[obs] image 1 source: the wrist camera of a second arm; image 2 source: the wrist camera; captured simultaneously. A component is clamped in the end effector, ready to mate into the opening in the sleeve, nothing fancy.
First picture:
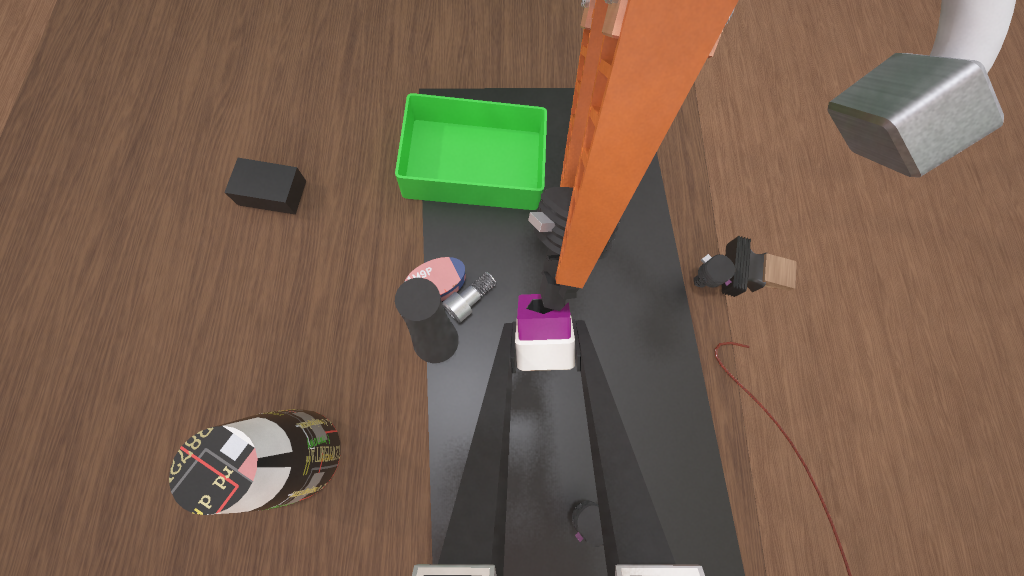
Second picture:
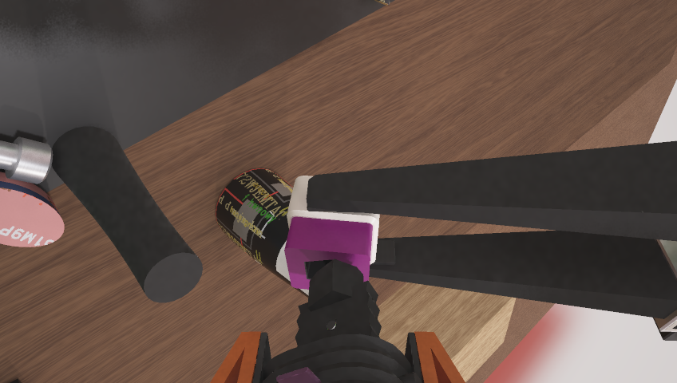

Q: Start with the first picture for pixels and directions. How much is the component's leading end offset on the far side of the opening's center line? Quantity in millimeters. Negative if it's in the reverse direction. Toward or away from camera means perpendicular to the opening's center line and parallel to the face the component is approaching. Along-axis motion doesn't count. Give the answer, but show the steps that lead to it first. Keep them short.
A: The first picture: tip at [553, 303], opening at [543, 305]
The second picture: tip at [337, 273], opening at [328, 272]
Let g be the gap along the axis, d the offset away from the first picture's camera, and s the offset to the right in the first picture
s ≈ 3.9 mm
In the first picture it looks 0.6 mm out along the axis: 0.89 g + 0.46 d - 0.01 s = 0.6
In the second picture it looks 2.4 mm across the axis (right is positive): -1.0 d - 0.1 s = 2.4
Solving: g = 2.2 mm, d = -2.8 mm
Final answer: -2.8
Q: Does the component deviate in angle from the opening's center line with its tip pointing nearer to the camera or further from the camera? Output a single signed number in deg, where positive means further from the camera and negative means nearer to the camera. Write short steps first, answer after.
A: Tip at [553, 303]
10 mm back along its center line: [559, 282]
If it were straight, that would be at [552, 280]
The difference has a component of 1.2 px nearer to the camera
At about 1.08 px/mm, that's 1.2 / 1.08 = 1.1 mm
Its back end leans asin(1.1 / 10) = 6° that way, so its tip points further from the camera
Final answer: 6
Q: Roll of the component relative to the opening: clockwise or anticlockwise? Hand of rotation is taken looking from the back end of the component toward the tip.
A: Anticlockwise
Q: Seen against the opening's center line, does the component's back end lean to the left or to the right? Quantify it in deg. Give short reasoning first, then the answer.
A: Tip at [553, 303]
10 mm back along its center line: [559, 282]
If it were straight, that would be at [552, 280]
The difference has a component of 6.6 px to the right
At about 2.6 px/mm, that's 6.6 / 2.6 = 2.5 mm
Its back end leans asin(2.5 / 10) = 14° that way, so its tip points to the left
Final answer: Right, 14°
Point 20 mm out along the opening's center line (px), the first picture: [541, 259]
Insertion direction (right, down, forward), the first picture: [0.07, 0.90, 0.42]
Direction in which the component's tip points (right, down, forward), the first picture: [-0.18, 0.83, 0.53]
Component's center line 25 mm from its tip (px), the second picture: [337, 362]
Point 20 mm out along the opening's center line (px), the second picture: [316, 348]
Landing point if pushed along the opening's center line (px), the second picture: [338, 266]
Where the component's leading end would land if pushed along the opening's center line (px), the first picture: [553, 308]
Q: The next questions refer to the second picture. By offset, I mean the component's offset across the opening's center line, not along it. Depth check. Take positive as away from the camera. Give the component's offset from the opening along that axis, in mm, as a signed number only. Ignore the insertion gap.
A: -4.1
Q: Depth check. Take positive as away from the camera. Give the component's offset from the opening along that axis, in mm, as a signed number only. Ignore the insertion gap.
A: -4.1
